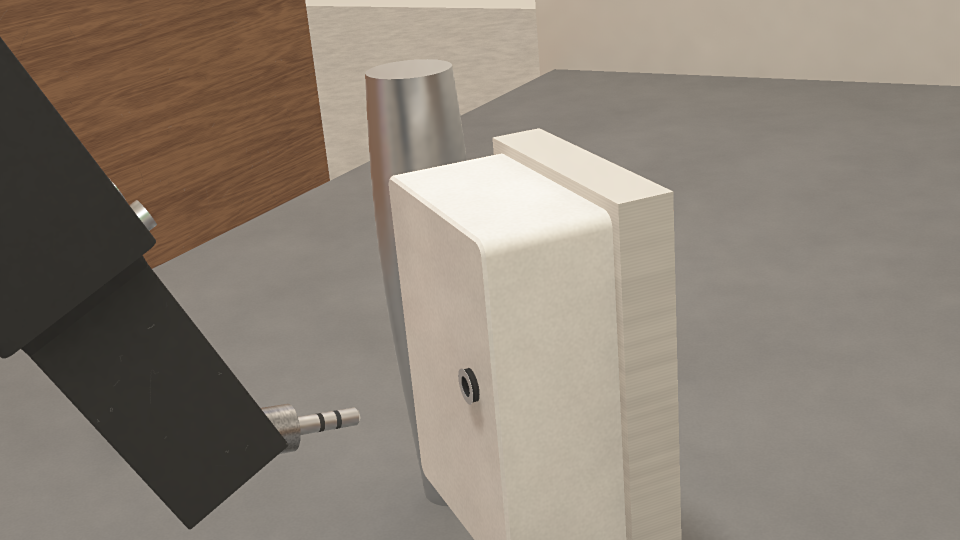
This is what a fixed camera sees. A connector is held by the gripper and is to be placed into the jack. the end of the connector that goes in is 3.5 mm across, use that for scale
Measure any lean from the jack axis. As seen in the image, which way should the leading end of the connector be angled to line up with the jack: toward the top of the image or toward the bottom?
top
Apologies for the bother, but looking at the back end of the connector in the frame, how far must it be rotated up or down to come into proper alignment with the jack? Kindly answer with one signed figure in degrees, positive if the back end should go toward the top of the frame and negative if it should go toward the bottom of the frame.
-5°
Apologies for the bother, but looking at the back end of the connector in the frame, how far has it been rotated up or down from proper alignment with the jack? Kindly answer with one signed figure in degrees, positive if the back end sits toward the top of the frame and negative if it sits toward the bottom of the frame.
+5°
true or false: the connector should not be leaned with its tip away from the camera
true
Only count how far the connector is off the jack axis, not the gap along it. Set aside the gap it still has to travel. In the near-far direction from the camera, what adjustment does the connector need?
Move it nearer the camera.
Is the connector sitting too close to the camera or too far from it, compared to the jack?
Too far
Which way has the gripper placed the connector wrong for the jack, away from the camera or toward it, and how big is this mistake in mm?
Away from the camera, 2 mm.
